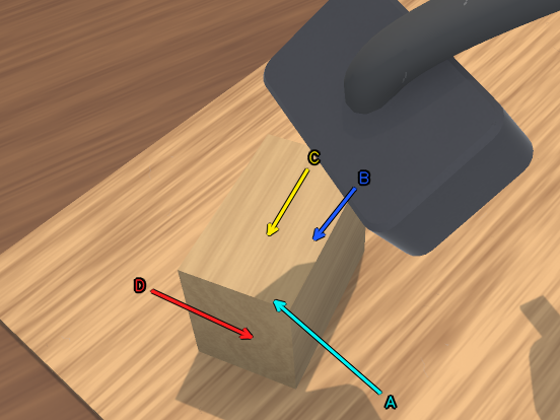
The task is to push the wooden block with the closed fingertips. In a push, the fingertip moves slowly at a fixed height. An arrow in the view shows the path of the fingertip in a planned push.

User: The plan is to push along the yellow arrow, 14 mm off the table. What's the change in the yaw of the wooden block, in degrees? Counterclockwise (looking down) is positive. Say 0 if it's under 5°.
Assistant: 16
